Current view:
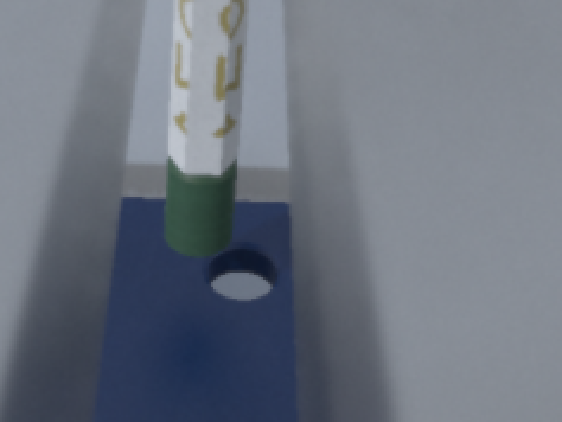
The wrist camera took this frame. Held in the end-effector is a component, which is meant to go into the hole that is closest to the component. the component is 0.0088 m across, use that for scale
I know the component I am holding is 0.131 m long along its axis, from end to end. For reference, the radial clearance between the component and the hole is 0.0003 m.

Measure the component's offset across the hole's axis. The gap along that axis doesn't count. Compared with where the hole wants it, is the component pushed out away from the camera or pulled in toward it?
Pulled in
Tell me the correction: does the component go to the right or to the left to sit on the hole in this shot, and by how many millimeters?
To the right, 6.0 millimeters
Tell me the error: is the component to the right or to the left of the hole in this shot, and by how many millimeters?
To the left, 6.0 millimeters
